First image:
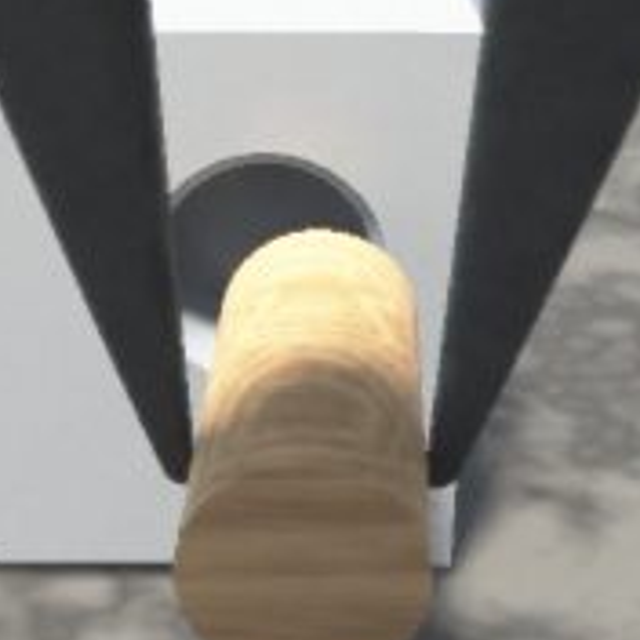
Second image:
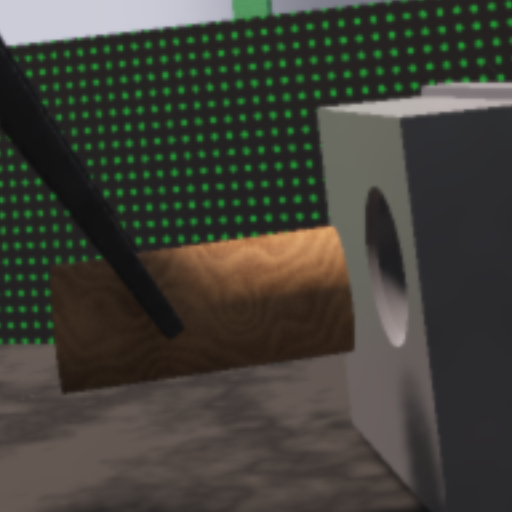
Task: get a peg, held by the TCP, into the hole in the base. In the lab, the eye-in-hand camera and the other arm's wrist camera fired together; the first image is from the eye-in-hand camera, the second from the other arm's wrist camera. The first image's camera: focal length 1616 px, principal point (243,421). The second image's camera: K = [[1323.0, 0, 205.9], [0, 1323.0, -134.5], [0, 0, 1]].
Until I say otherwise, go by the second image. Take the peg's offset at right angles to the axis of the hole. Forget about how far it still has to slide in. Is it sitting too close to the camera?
Yes
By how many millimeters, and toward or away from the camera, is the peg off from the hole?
6.8 mm toward the camera.
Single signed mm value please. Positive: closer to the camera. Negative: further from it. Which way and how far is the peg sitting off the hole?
6.8
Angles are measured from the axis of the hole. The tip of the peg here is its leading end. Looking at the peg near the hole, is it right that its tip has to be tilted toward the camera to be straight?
No
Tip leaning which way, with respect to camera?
Toward the camera.
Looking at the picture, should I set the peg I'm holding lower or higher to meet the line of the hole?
higher
